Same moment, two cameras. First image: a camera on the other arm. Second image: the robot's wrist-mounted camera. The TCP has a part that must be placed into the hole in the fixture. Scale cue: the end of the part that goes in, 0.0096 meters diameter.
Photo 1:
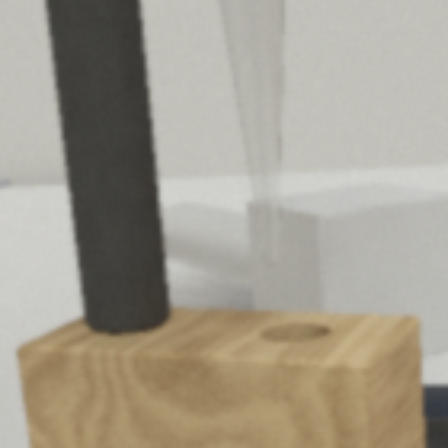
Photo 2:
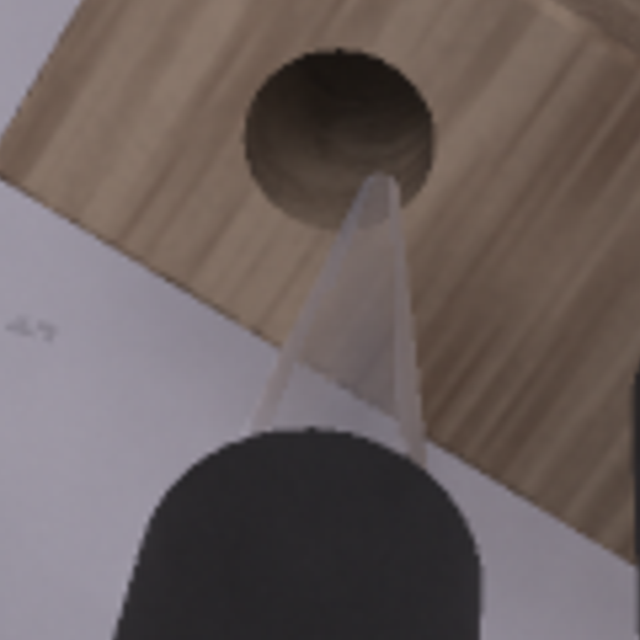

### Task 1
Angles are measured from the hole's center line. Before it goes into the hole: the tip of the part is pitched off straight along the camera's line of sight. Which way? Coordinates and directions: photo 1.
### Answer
Toward the lens
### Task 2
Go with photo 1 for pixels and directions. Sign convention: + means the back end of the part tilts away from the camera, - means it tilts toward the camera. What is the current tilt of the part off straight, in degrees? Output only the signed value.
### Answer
+2.2
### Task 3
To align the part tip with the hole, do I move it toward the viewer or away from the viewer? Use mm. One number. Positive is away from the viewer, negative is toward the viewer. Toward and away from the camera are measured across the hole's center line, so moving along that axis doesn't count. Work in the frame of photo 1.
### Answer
1.4
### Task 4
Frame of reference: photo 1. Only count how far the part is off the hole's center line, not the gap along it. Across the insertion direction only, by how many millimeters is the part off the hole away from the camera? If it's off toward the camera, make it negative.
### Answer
-1.4 mm
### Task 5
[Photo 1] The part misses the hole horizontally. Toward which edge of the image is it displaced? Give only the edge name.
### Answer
left
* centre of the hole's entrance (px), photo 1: (294, 332)
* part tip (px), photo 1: (271, 263)
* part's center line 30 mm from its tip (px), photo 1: (254, 34)
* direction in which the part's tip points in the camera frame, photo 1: [0.07, 0.95, 0.29]
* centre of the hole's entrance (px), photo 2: (339, 140)
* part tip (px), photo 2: (380, 190)
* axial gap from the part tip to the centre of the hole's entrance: 10.4 mm
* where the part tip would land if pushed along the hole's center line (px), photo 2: (392, 126)
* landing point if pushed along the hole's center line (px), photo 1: (276, 336)
